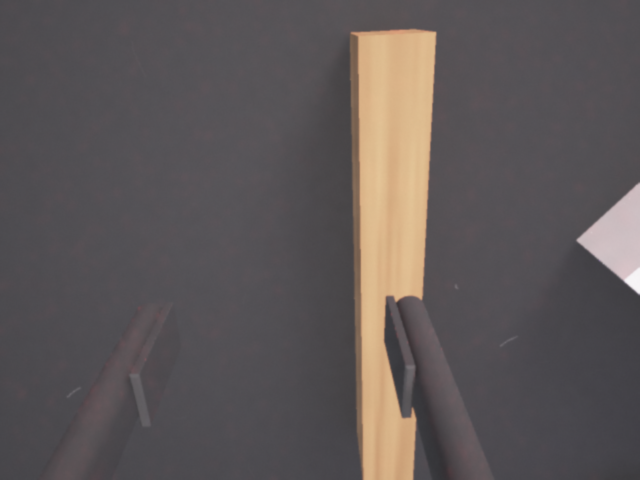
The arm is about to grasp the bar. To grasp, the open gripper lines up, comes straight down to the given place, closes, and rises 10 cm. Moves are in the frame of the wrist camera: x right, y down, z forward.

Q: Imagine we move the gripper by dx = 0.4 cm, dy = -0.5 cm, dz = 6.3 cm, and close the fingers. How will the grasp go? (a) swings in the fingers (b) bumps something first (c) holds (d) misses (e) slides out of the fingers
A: b
